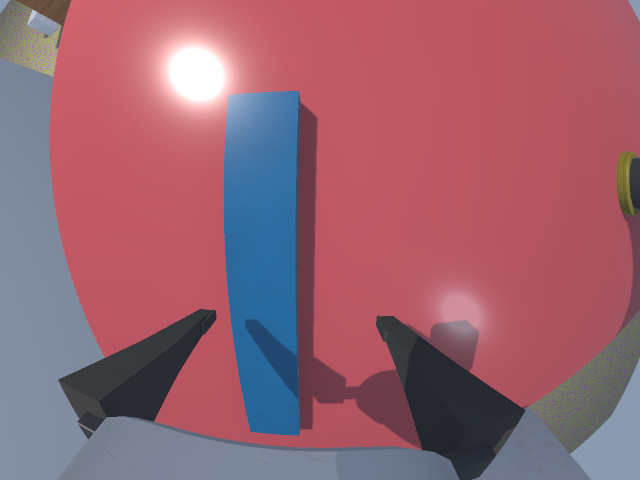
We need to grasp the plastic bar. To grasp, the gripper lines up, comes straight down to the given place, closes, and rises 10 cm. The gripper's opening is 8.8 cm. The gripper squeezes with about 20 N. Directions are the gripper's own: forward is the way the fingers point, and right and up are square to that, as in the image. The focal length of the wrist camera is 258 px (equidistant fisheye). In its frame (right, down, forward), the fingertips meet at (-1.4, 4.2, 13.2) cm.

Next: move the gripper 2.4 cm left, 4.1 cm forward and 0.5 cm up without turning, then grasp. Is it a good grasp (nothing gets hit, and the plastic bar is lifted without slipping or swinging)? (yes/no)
yes
